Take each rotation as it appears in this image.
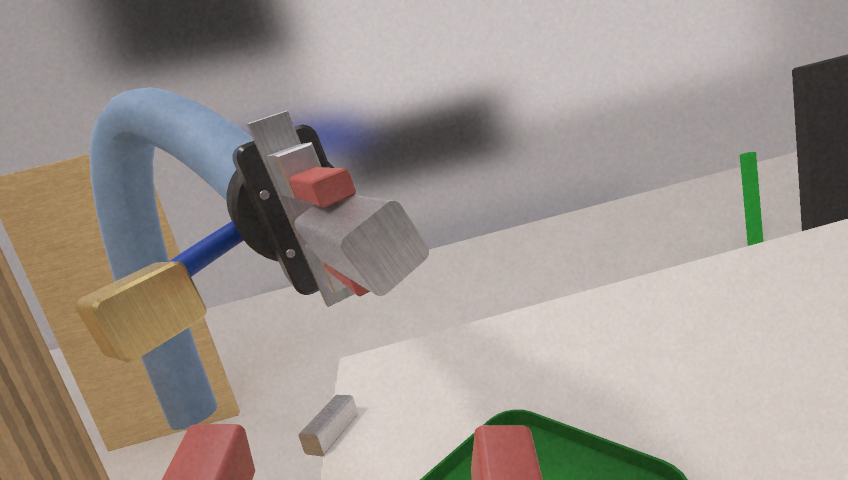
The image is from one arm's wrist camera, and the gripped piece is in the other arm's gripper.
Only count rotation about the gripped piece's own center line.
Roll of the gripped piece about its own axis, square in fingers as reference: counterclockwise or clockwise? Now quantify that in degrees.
counterclockwise, 14.2°
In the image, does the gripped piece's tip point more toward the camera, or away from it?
toward
